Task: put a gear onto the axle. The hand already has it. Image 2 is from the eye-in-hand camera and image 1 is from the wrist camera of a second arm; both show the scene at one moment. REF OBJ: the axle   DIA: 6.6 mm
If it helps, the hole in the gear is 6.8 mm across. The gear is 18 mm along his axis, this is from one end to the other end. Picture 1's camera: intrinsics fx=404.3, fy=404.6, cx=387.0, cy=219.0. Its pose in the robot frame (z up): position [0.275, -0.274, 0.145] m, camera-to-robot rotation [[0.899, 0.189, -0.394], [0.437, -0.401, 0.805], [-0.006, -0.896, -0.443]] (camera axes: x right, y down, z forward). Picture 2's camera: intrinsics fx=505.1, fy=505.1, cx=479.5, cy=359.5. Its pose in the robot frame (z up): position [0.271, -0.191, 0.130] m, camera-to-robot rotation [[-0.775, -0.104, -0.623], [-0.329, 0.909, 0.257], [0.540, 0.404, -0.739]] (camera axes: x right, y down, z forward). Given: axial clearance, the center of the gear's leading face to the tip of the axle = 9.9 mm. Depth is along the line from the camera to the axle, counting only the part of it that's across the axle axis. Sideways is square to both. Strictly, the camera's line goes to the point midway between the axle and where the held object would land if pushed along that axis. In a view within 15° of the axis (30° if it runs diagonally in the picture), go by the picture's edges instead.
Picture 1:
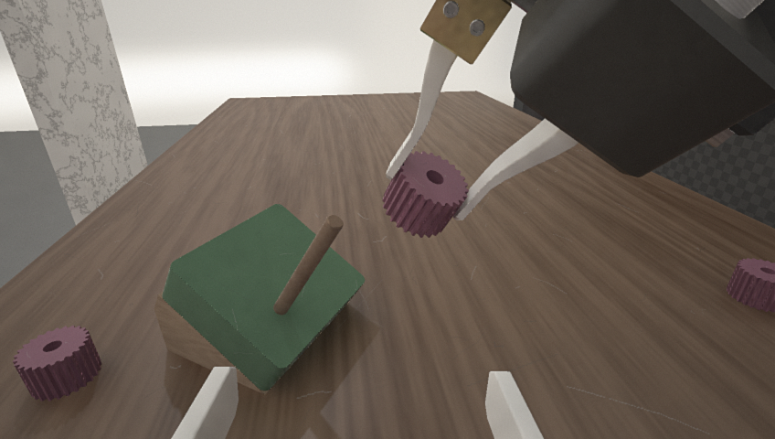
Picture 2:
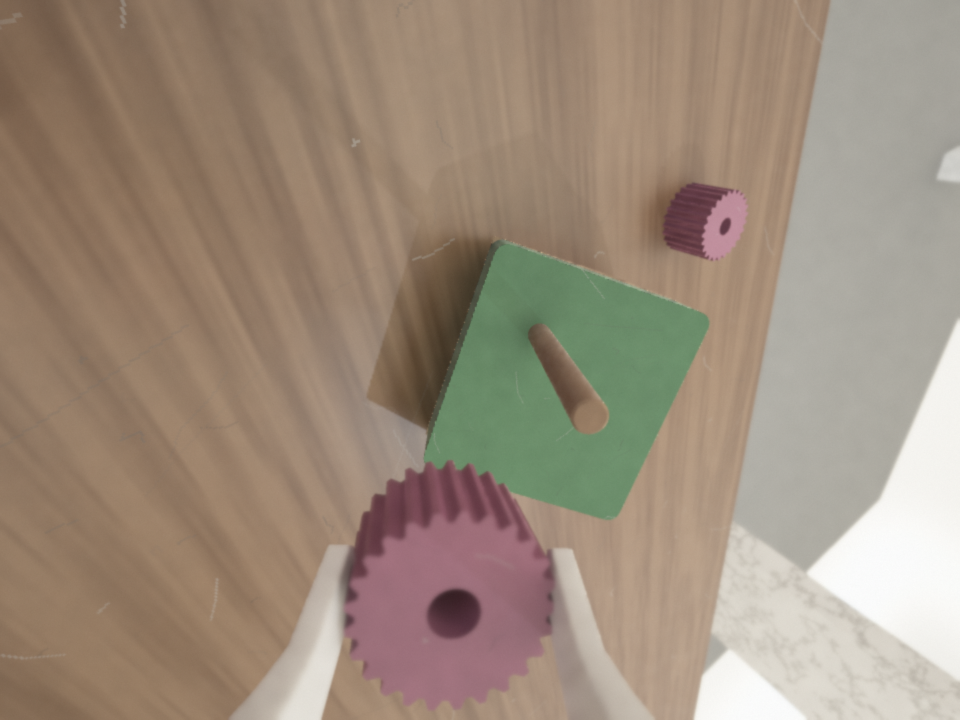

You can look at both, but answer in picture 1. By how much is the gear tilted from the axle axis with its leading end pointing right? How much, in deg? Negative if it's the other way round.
5

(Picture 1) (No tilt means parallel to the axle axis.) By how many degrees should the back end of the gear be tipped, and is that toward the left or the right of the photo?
5°, toward the right.

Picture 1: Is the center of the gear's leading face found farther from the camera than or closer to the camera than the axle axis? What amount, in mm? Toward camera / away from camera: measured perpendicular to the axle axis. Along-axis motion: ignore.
farther, 21 mm

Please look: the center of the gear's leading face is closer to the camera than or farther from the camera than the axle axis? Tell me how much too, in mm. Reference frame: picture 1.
farther, 21 mm

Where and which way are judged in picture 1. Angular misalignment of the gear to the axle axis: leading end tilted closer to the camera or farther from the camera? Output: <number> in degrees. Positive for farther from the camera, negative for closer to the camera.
9

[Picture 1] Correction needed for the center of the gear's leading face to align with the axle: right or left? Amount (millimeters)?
left, 22 mm

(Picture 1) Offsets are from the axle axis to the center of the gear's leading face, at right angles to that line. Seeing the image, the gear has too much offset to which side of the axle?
The right
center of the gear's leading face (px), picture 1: (414, 209)
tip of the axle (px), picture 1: (335, 220)
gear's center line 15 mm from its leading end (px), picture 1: (431, 183)
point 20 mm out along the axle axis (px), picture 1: (360, 181)
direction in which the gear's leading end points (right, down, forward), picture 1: [-0.35, 0.62, 0.71]
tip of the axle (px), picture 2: (590, 417)
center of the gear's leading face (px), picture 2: (442, 540)
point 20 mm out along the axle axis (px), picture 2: (627, 477)
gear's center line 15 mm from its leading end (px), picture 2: (451, 598)
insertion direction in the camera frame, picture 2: [-0.03, -0.28, 0.96]
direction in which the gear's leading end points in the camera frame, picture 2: [-0.15, -0.15, 0.98]
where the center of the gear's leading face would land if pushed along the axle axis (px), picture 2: (444, 505)
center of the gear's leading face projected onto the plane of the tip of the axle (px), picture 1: (401, 226)

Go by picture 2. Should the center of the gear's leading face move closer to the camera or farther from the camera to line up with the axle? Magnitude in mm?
closer, 11 mm

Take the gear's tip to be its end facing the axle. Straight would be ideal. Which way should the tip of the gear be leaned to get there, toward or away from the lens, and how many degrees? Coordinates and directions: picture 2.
Toward the lens, 6°
